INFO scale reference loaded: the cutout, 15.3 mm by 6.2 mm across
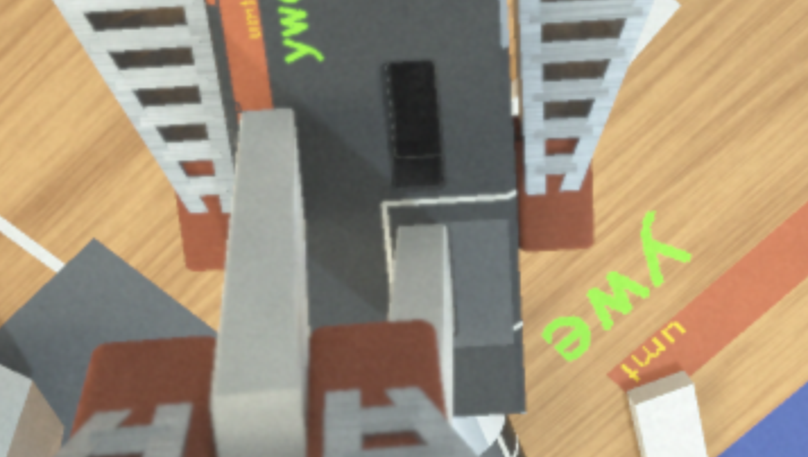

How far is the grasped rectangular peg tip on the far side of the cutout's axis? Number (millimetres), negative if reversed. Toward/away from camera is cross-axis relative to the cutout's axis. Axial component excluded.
8.2
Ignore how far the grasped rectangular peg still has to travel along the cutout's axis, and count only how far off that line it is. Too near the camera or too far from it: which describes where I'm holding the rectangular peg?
Too far from it.
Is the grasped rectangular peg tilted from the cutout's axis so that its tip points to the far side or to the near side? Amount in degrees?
3° to the far side
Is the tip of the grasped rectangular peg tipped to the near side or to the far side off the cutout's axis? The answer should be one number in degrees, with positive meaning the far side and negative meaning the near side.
3
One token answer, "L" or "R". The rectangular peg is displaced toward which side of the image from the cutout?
L
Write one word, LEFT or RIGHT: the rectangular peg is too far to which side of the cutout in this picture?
LEFT
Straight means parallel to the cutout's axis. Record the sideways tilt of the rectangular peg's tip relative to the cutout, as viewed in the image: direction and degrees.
Left, 8°
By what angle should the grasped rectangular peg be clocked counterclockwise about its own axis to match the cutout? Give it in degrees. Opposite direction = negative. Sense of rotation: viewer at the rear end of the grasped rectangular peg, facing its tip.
2
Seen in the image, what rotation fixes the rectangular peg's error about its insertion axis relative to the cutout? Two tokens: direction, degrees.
anticlockwise 2
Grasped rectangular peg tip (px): [273, 172]
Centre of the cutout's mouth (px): [412, 127]
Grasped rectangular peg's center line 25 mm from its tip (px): [271, 274]
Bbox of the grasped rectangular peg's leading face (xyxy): [240, 107, 304, 233]
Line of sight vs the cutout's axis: 21°
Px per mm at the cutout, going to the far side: 8.2
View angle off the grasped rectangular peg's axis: 22°
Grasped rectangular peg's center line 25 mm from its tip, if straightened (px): [233, 280]
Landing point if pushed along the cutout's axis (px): [277, 161]
